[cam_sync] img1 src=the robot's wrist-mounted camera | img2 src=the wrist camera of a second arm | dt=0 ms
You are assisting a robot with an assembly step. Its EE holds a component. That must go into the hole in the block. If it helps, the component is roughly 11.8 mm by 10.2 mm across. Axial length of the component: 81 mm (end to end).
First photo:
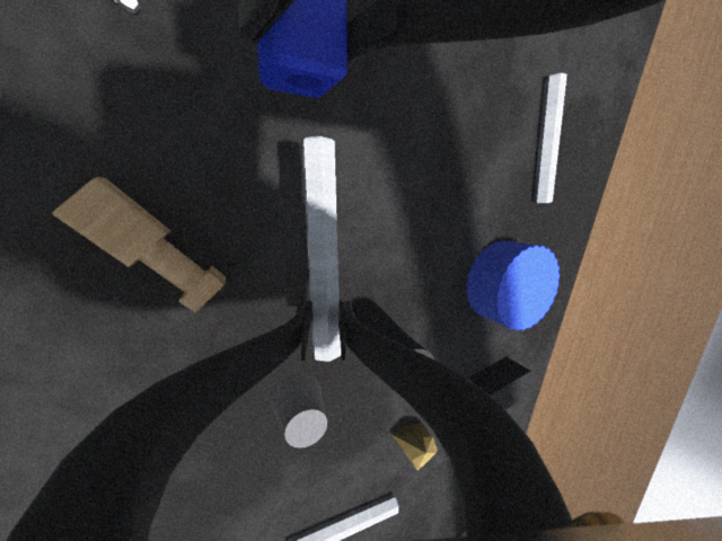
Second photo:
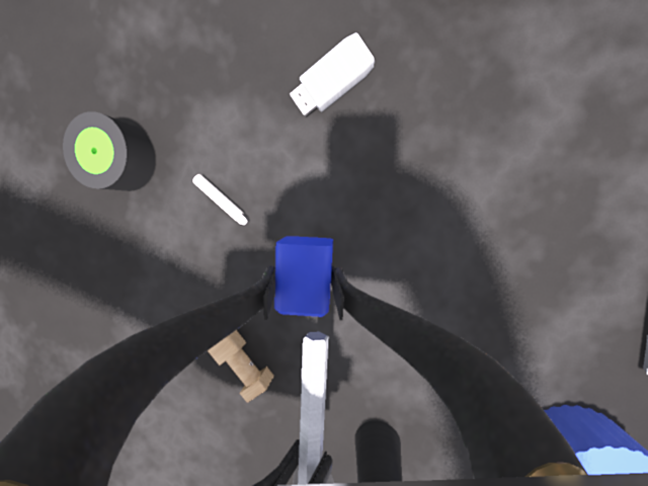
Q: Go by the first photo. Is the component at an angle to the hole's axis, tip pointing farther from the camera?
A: yes

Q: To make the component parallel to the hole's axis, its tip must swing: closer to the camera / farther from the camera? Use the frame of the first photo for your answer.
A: closer

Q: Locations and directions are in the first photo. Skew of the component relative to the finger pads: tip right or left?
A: left

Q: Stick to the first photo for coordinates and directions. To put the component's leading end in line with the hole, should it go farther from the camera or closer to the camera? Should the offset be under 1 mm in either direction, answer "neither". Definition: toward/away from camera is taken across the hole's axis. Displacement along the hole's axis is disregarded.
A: closer

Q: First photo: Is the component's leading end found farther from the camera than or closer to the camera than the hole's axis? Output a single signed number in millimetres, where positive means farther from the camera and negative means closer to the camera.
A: 6

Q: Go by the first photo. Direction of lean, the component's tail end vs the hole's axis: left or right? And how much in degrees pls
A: 1° right

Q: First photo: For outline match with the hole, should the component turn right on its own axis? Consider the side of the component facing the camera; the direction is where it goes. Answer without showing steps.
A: yes

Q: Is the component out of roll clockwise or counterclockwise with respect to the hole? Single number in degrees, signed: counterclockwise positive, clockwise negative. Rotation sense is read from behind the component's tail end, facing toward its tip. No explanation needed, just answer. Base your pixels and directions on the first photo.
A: 12

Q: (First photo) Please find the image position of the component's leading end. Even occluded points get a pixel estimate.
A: (317, 139)

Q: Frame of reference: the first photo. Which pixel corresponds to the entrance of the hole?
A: (303, 81)

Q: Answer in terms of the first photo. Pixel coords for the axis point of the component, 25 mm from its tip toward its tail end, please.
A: (321, 213)

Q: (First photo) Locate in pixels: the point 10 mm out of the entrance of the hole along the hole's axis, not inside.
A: (304, 117)

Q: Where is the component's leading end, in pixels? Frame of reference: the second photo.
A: (316, 336)

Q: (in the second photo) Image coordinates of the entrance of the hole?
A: (303, 307)

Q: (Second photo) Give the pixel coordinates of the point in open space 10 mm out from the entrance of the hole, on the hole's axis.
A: (302, 328)

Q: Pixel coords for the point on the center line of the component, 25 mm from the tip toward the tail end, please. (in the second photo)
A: (313, 386)

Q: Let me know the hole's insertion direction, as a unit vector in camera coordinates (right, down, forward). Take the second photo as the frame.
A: [0.05, -0.99, -0.15]

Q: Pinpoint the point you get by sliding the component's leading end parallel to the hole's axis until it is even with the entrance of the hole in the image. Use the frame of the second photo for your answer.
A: (317, 304)

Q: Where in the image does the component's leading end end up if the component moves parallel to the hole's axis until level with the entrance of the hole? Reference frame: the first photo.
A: (316, 89)

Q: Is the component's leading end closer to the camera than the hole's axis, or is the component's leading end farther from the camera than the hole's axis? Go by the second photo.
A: farther

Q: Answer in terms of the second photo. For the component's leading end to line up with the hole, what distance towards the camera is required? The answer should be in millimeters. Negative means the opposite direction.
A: 4
